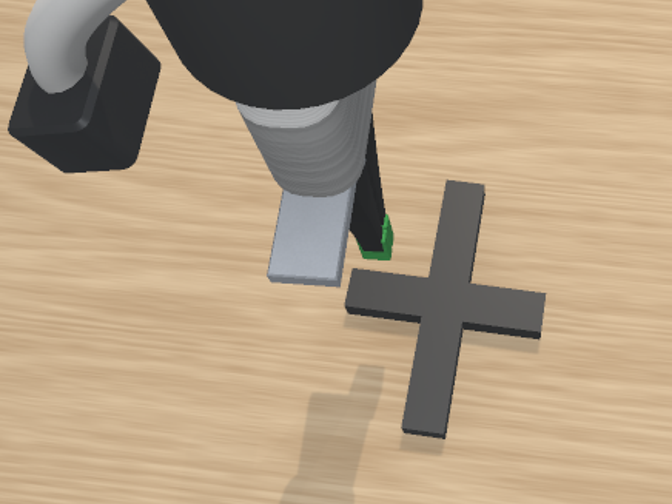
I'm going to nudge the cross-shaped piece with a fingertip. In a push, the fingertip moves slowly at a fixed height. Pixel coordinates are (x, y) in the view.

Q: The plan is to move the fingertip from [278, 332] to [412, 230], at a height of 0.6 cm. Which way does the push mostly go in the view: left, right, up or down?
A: right

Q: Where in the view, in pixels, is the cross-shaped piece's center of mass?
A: [445, 303]

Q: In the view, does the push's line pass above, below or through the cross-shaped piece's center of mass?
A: Above it

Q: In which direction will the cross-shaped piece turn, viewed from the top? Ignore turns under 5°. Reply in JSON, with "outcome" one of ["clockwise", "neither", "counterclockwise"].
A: {"outcome": "clockwise"}
